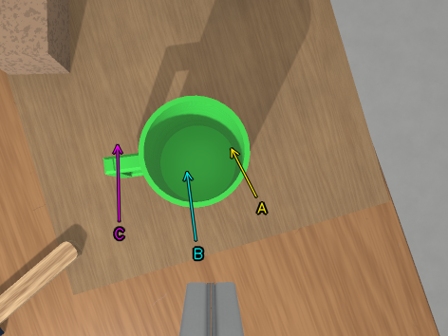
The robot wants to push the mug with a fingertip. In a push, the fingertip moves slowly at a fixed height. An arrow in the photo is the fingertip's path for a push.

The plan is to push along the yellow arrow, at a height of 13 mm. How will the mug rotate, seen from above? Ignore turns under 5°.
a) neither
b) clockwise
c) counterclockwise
c
